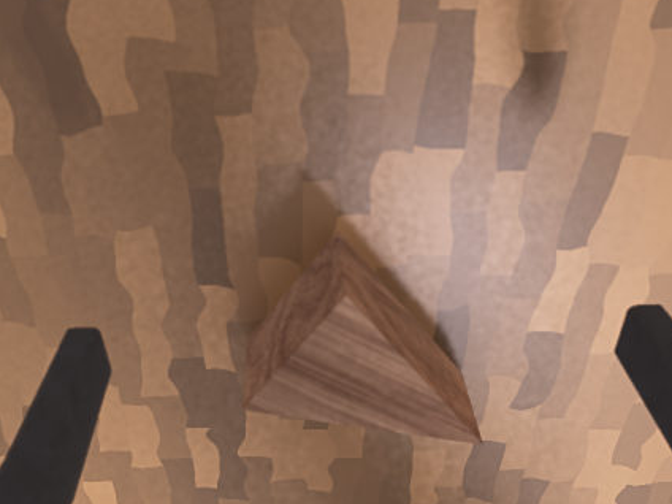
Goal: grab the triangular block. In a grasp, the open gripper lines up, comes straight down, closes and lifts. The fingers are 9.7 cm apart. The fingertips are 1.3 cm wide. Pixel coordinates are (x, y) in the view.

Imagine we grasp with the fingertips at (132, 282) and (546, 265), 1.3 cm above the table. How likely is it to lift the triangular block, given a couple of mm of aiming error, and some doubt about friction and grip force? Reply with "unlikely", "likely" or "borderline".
borderline
